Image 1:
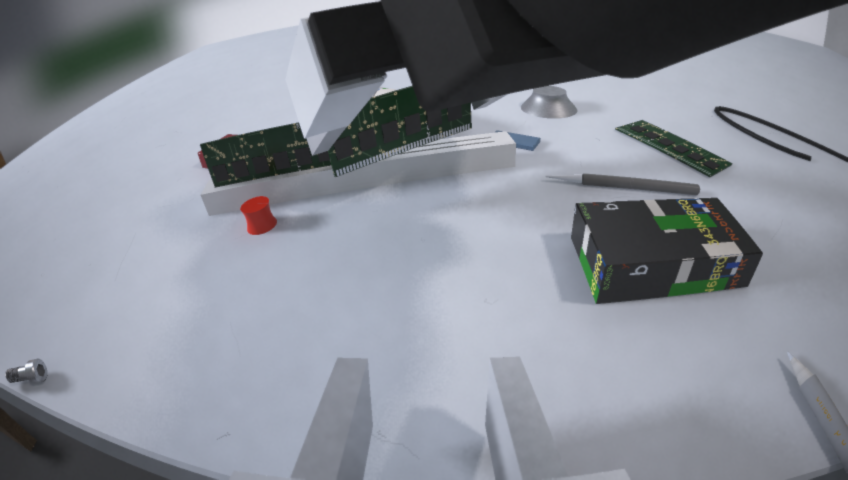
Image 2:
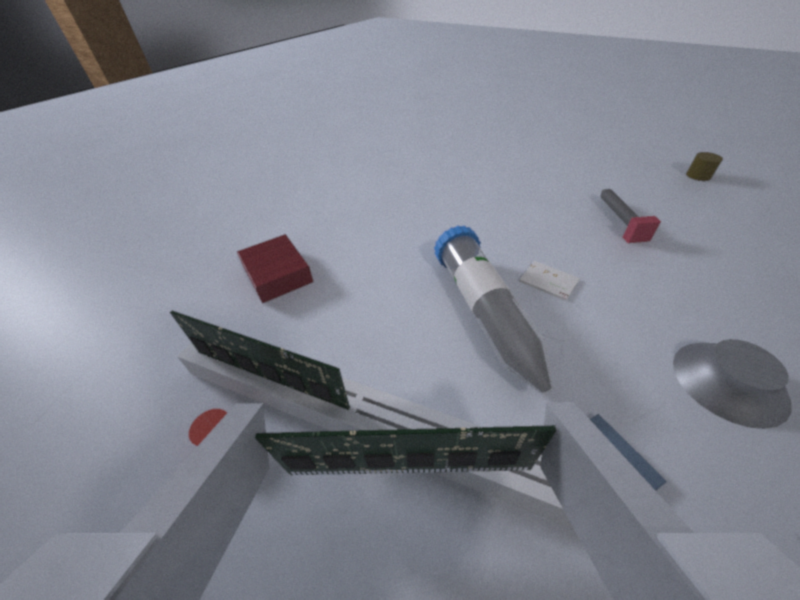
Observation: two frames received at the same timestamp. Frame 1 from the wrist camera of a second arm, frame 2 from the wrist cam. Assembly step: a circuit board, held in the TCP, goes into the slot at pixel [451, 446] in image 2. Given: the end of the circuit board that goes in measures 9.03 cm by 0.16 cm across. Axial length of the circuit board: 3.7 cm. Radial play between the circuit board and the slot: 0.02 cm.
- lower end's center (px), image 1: [407, 150]
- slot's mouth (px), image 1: [424, 150]
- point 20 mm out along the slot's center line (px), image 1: [421, 120]
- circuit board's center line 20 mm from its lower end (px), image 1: [403, 118]
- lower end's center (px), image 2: [408, 470]
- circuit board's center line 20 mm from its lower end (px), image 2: [405, 452]
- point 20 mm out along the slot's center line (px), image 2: [455, 425]
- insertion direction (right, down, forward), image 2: [0.04, 0.70, 0.71]
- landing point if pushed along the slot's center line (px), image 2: [408, 480]
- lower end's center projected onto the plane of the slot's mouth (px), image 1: [409, 166]

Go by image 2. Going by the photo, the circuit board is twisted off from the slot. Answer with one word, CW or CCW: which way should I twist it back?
CW

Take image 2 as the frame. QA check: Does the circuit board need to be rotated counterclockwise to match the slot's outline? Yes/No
No

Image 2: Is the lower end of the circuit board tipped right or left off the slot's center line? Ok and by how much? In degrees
right, 1°

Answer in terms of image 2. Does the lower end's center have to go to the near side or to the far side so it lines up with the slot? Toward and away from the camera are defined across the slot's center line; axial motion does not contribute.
far side

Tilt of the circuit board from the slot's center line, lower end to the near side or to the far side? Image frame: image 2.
far side

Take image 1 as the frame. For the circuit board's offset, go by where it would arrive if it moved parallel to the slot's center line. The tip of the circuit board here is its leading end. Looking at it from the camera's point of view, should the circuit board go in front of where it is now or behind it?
behind

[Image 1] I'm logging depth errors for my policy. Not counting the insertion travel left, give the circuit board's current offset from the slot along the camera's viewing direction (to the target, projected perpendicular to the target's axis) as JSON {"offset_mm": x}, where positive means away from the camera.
{"offset_mm": -20}
